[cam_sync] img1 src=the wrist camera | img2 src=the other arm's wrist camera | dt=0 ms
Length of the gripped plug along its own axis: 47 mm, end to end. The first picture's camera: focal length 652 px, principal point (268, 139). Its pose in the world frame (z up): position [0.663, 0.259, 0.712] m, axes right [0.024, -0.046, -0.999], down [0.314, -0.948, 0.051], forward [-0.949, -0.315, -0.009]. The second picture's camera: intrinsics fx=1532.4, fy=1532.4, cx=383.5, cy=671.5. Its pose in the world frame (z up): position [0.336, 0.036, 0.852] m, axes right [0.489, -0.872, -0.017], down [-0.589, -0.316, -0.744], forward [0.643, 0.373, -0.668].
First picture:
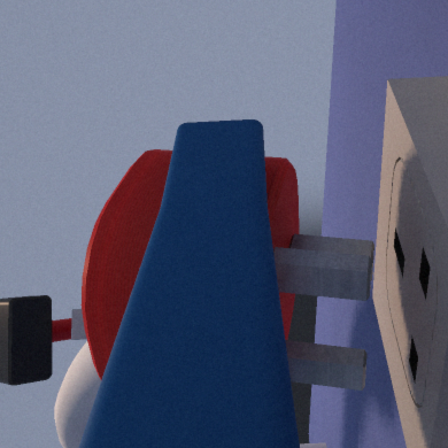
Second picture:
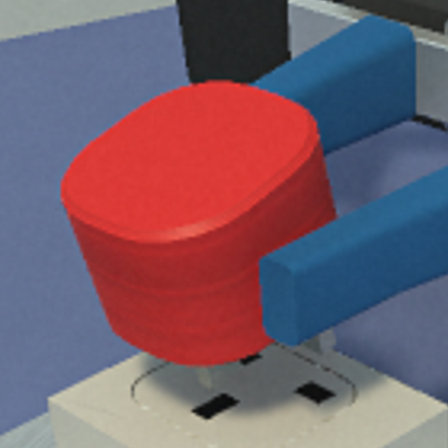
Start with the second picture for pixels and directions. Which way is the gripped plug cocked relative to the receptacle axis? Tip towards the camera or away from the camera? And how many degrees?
away, 8.7°
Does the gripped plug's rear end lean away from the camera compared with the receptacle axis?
no
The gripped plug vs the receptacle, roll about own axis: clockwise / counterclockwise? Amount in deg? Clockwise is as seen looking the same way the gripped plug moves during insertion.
counterclockwise, 2.7°
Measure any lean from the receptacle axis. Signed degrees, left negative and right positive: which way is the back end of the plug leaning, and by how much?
-9.3°
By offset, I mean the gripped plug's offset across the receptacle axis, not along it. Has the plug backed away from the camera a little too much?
Yes
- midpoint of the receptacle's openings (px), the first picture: (407, 279)
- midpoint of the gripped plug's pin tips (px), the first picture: (371, 288)
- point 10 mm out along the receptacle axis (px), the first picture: (354, 282)
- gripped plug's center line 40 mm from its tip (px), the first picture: (165, 267)
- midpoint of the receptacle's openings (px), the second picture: (243, 391)
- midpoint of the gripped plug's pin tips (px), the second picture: (247, 355)
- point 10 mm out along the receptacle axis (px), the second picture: (239, 348)
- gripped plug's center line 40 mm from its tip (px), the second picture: (196, 184)
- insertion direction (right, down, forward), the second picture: [0.02, 0.74, 0.67]
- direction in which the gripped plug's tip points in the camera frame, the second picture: [0.16, 0.61, 0.77]
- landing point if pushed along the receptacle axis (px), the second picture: (249, 386)
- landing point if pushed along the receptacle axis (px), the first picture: (409, 286)
